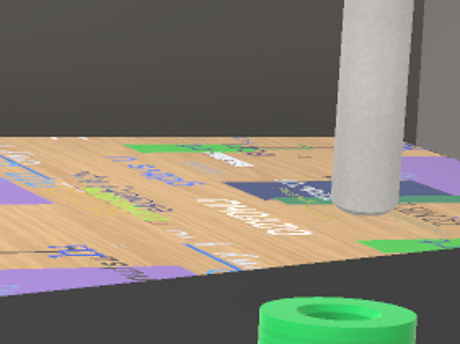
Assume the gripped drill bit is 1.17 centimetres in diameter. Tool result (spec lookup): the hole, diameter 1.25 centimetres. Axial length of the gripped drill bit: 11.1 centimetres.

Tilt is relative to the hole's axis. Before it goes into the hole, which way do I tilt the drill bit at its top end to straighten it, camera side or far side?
Far side

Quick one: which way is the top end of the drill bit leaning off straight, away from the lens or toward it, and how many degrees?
Toward the lens, 12°

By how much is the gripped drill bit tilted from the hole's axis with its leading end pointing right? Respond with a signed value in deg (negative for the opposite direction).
-1

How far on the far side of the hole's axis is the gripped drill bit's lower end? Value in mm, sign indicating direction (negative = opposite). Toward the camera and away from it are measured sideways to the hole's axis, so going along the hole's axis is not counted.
-1

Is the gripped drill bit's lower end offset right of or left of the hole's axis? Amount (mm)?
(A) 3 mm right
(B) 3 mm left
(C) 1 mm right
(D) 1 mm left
A

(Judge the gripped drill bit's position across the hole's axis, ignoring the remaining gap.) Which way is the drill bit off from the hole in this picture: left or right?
right

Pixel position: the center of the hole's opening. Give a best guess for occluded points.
[338, 312]

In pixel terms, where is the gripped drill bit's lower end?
[364, 206]

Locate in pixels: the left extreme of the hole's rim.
[302, 310]

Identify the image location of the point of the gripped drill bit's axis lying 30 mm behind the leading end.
[376, 41]

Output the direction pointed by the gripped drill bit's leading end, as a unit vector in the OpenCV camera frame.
[-0.08, 0.92, 0.37]

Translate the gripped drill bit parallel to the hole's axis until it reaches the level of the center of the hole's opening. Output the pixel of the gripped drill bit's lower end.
[358, 314]

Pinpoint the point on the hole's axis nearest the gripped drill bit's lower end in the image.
[344, 204]

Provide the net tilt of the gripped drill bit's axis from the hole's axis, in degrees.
12°
